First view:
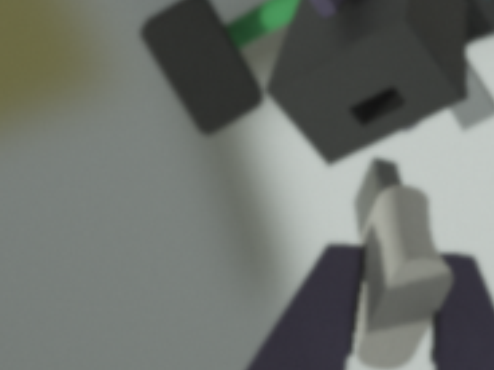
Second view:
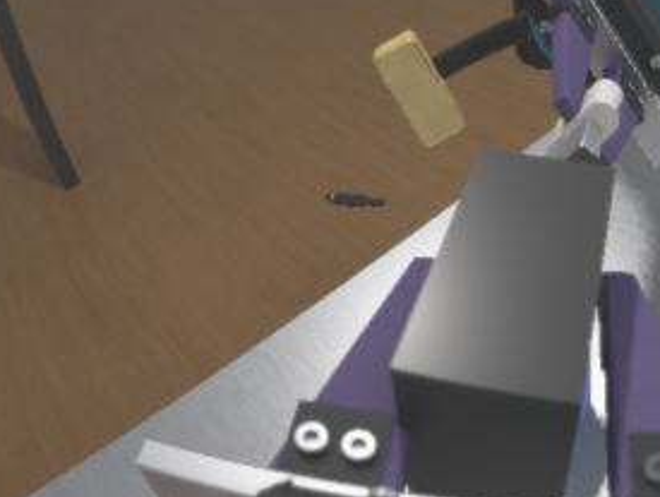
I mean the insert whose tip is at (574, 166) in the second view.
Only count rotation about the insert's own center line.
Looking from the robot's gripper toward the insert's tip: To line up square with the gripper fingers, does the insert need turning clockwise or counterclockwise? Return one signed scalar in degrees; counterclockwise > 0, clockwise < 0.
17
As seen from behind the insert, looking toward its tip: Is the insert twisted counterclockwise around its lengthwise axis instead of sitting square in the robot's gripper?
No
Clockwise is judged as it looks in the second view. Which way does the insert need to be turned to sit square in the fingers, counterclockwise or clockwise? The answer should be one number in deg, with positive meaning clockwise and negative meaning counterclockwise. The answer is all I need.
17
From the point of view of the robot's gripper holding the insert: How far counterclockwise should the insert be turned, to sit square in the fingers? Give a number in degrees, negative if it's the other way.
17
